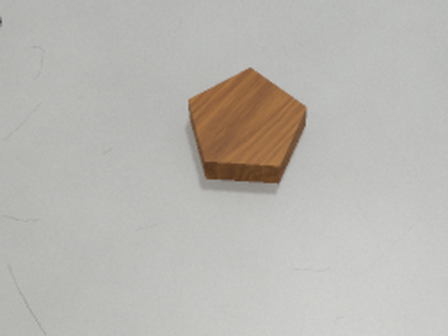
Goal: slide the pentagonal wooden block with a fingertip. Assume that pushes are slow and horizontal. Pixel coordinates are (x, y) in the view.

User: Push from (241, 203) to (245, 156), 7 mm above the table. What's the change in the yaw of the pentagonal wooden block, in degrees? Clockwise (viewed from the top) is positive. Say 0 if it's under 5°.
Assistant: 0

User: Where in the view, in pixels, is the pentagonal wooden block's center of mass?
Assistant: (246, 128)
